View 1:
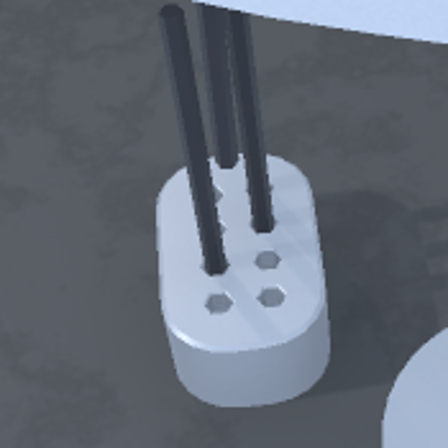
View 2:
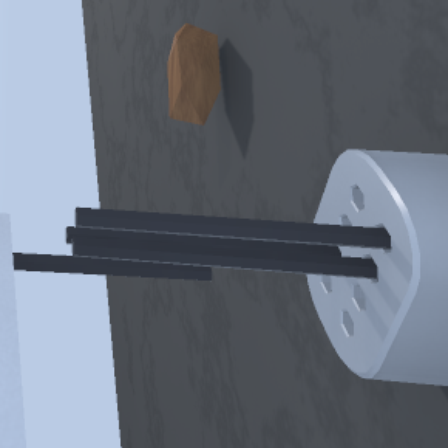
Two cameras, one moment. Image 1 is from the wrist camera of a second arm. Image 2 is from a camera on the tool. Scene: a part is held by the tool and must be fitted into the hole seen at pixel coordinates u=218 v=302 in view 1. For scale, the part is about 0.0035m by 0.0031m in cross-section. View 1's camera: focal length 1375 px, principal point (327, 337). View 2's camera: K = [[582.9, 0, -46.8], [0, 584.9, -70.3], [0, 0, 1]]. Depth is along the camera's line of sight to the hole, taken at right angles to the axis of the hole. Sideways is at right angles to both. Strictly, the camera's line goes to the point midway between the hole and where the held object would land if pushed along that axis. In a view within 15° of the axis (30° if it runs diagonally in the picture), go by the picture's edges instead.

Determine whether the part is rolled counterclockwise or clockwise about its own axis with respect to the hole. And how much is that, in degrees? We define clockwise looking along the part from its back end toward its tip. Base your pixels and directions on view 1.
Can't tell exactly from this view: probably between 12 deg clockwise and 16 deg counterclockwise. I'd look again from closer, or from another side.
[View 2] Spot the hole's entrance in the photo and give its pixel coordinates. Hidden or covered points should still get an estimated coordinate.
(325, 280)
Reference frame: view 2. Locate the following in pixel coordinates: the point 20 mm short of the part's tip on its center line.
(107, 266)
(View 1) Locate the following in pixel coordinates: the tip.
(227, 162)
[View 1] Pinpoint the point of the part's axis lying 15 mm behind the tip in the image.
(218, 86)
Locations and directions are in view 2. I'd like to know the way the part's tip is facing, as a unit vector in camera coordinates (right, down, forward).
[1.00, 0.02, -0.07]
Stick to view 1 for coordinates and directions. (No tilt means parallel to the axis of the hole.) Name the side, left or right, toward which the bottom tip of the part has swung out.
left
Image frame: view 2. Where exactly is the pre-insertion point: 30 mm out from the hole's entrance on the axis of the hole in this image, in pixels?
(174, 269)
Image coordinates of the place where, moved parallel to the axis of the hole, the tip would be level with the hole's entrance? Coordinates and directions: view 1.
(243, 270)
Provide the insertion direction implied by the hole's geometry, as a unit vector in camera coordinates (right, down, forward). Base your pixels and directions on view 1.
[0.05, 0.59, 0.80]
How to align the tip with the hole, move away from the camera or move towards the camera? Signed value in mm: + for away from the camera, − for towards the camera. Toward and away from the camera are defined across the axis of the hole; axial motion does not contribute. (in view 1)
-5.8
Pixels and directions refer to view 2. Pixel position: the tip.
(209, 271)
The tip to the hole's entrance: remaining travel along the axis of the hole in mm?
25.2 mm
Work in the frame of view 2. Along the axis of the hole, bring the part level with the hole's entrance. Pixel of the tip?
(344, 282)
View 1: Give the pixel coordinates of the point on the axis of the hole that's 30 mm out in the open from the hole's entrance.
(195, 173)
